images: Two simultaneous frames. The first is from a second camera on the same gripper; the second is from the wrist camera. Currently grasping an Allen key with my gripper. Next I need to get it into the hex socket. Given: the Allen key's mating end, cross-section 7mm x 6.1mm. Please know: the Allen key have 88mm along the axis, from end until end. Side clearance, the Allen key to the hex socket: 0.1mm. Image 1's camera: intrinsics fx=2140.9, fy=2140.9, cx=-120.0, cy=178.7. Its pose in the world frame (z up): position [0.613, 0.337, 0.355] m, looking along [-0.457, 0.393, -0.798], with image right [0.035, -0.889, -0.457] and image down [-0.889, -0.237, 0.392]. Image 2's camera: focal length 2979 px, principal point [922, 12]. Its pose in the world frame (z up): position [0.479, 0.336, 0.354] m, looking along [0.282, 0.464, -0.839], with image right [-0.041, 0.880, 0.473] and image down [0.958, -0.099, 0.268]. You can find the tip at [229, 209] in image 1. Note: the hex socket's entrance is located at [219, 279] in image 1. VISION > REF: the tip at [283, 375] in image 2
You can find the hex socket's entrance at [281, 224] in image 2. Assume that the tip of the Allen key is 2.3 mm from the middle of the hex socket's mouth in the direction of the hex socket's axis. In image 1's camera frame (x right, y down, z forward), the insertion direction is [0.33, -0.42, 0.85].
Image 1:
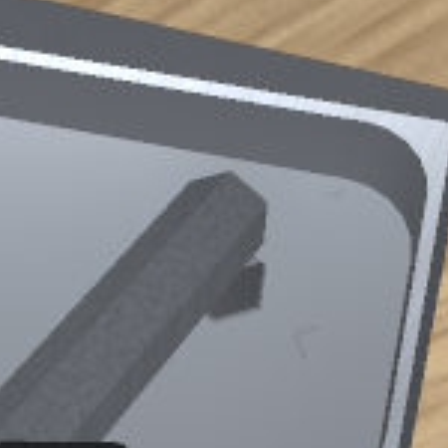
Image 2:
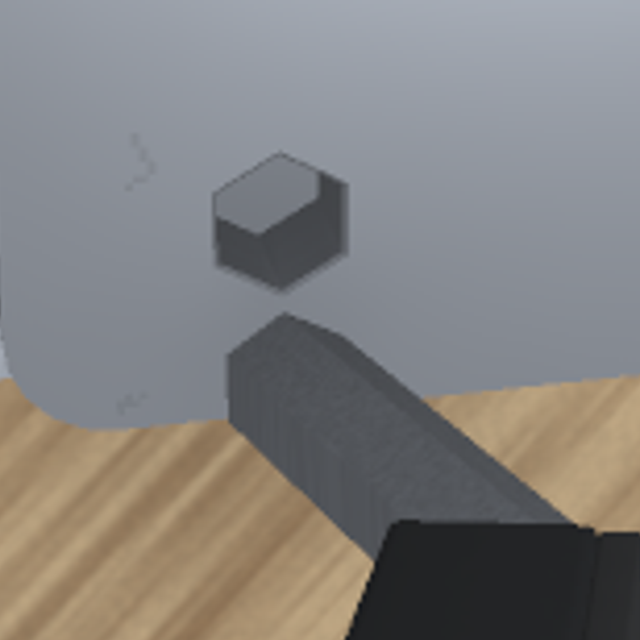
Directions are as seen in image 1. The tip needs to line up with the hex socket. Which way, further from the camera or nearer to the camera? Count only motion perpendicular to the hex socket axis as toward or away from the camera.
further

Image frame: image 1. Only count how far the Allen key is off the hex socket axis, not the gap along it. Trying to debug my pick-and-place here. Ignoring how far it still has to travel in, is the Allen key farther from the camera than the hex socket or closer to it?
Closer

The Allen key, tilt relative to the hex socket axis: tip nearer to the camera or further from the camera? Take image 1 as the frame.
nearer

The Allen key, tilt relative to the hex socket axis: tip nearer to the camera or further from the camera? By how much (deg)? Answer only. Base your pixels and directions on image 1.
nearer, 6°

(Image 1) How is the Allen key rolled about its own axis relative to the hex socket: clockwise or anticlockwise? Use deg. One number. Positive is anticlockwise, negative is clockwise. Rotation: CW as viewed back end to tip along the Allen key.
0

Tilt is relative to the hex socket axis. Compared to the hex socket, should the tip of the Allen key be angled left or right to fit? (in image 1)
Left.

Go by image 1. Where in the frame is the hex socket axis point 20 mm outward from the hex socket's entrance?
[162, 414]

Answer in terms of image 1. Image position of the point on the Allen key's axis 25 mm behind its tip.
[81, 379]

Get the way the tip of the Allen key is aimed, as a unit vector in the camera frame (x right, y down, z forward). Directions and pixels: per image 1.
[0.51, -0.43, 0.75]

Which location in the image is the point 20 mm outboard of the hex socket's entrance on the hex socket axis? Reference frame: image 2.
[350, 379]

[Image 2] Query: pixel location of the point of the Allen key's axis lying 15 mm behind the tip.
[394, 474]

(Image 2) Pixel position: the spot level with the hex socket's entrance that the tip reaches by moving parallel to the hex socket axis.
[276, 358]

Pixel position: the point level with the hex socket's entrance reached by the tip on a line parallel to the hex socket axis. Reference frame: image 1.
[234, 196]

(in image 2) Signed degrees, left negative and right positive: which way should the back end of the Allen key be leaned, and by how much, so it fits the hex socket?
-12°

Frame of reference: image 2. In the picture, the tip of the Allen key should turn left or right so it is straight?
right
